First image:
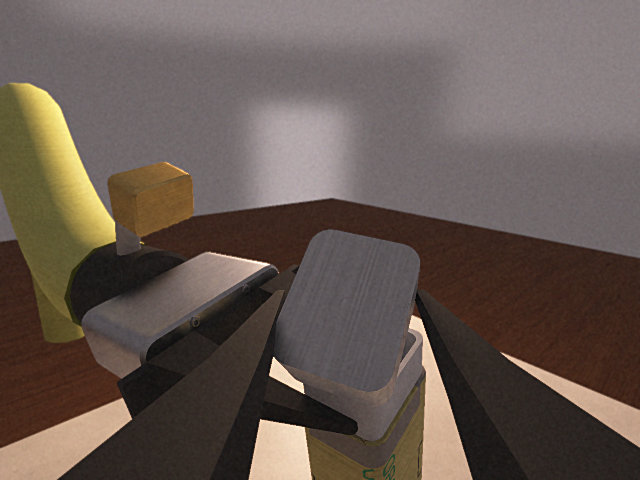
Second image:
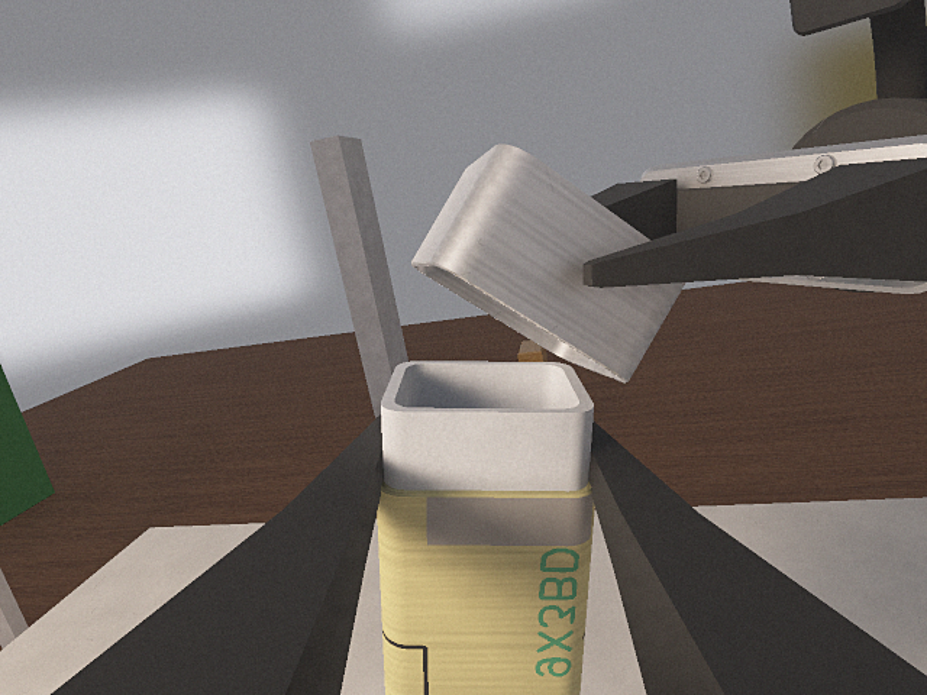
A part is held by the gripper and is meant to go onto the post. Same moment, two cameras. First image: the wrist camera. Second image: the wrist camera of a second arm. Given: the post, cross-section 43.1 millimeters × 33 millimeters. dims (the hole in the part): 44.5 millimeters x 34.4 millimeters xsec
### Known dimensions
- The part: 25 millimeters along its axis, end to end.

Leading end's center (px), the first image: (353, 327)
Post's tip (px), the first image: (364, 351)
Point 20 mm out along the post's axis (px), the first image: (362, 307)
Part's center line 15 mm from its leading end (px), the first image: (349, 312)
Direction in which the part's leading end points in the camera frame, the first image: [0.16, 0.53, 0.83]
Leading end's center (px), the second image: (511, 320)
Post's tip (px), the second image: (485, 383)
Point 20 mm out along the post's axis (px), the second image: (486, 295)
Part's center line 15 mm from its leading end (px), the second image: (546, 260)
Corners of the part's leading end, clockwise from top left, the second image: (406, 264), (434, 261), (640, 389), (562, 359)
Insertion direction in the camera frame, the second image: [0.00, 0.96, 0.27]
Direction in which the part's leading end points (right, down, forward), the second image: [-0.50, 0.86, 0.00]
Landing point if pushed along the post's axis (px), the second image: (509, 384)
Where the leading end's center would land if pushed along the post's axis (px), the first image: (355, 359)
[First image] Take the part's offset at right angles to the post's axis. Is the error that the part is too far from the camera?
No
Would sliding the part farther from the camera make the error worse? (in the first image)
No
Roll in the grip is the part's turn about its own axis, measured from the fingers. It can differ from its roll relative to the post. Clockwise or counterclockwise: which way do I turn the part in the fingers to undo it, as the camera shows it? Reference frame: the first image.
counterclockwise
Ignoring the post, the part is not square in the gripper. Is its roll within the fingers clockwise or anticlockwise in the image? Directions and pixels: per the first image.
Clockwise
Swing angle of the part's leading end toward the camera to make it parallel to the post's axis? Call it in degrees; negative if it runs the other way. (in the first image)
33
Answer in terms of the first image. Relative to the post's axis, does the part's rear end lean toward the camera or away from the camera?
Toward
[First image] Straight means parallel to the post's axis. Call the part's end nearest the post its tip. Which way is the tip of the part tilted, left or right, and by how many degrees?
Right, 4 degrees
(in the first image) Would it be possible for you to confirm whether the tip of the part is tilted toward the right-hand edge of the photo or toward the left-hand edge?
It is tilted toward the right-hand edge.
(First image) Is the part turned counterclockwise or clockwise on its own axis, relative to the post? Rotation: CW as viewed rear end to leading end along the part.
Counterclockwise
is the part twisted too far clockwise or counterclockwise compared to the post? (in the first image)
counterclockwise
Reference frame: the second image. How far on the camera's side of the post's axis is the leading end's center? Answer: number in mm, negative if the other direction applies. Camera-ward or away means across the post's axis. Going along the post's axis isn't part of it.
0.2
